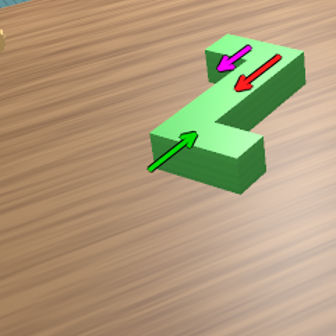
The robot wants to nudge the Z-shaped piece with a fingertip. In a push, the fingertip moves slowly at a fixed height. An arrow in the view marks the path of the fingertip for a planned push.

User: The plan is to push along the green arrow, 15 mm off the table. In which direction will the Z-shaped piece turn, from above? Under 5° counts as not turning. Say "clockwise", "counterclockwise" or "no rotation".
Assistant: no rotation
